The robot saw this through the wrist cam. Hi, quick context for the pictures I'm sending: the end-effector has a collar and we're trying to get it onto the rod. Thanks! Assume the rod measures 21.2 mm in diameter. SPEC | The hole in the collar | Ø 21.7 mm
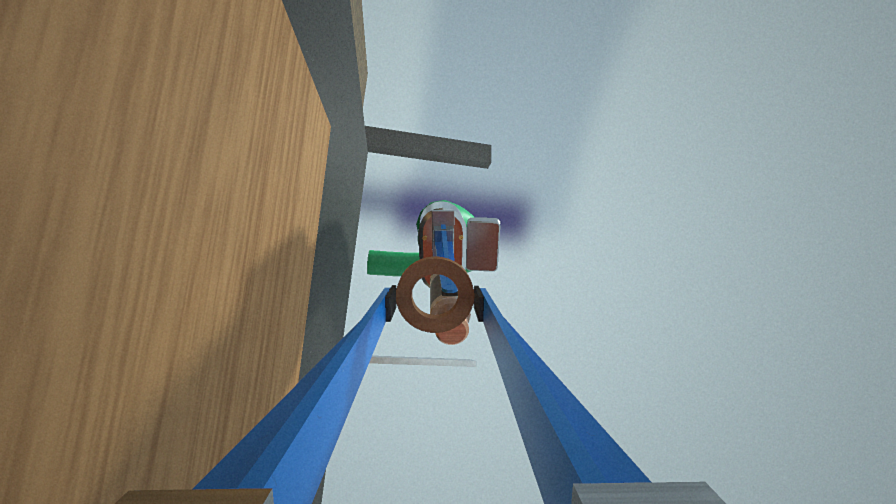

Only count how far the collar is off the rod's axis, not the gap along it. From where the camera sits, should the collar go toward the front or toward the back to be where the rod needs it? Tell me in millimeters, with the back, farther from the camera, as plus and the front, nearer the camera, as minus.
+42.2 mm

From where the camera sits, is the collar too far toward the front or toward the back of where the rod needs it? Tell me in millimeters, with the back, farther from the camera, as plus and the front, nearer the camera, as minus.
-42.2 mm

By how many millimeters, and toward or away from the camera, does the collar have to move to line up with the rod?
42.2 mm away from the camera.

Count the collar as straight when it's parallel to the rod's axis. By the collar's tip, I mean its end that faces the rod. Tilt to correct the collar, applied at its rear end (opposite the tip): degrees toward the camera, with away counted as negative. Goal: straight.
-6°

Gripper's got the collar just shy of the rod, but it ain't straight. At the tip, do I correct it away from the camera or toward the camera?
Toward

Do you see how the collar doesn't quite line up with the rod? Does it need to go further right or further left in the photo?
It needs to go further right.
